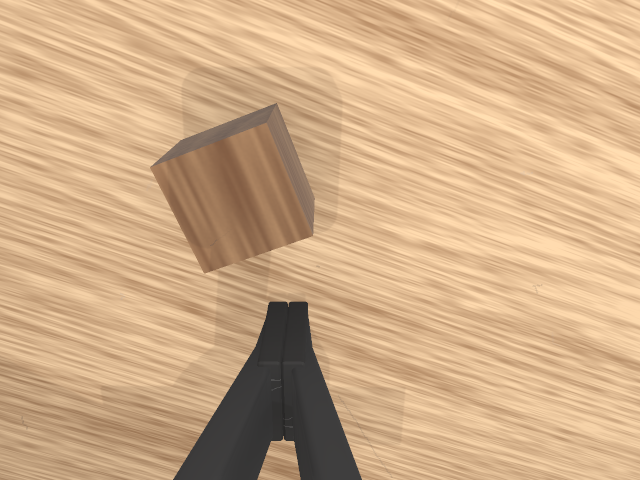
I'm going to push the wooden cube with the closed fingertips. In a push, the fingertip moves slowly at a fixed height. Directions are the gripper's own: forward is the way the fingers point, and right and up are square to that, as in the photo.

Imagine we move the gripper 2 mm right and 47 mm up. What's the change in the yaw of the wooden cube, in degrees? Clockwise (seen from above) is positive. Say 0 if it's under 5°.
-38
